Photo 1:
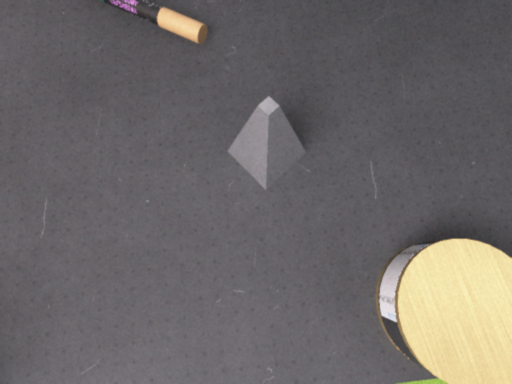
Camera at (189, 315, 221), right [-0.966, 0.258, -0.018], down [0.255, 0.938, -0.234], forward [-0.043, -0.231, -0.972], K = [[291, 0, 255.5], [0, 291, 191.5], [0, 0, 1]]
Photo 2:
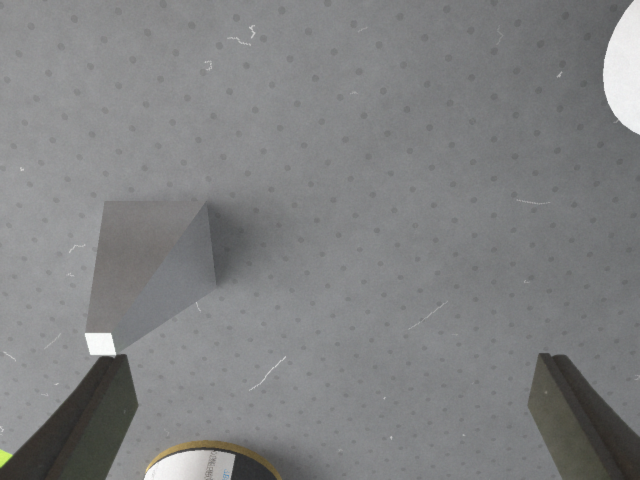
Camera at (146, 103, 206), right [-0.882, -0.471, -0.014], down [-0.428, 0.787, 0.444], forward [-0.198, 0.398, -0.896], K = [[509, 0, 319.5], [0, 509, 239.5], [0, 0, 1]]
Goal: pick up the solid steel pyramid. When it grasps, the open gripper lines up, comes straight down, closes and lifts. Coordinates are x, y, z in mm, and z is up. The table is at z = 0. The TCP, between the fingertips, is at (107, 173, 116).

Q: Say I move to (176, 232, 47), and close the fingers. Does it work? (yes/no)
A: yes

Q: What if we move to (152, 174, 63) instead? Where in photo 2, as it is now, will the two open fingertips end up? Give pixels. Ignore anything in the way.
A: (53, 208) and (349, 205)

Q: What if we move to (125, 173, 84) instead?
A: (110, 275) and (436, 273)

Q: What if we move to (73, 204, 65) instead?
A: (244, 374) and (500, 373)

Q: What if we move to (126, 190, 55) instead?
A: (125, 267) and (391, 265)
